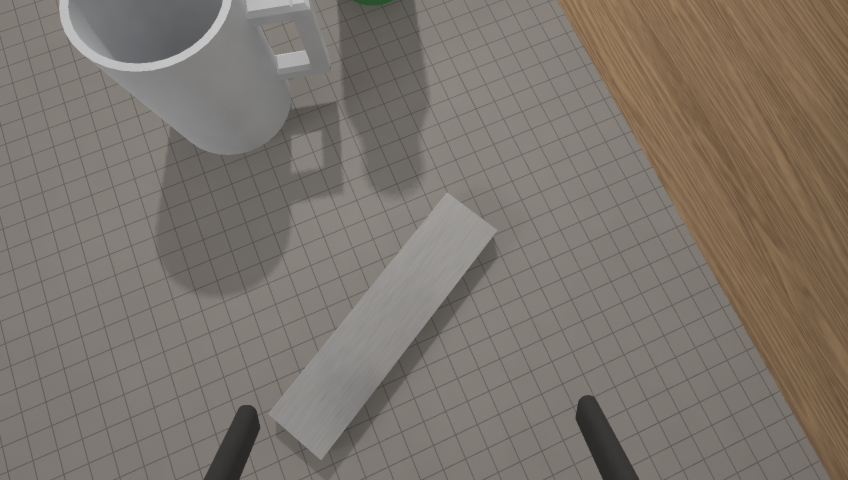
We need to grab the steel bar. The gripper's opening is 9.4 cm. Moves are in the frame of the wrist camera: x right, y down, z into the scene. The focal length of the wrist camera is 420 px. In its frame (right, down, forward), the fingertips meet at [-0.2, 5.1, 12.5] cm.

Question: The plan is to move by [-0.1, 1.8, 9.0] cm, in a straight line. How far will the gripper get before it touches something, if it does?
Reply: About 8.0 cm

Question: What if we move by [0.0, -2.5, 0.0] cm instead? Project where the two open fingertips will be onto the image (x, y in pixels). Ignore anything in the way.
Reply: [260, 330] and [575, 323]

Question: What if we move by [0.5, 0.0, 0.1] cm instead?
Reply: [279, 413] and [591, 404]

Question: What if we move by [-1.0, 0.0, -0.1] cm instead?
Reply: [225, 417] and [543, 407]

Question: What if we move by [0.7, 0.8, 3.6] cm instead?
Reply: [315, 397] and [560, 390]

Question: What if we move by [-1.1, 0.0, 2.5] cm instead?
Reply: [257, 386] and [520, 379]

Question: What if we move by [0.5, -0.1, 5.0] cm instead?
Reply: [319, 363] and [544, 358]
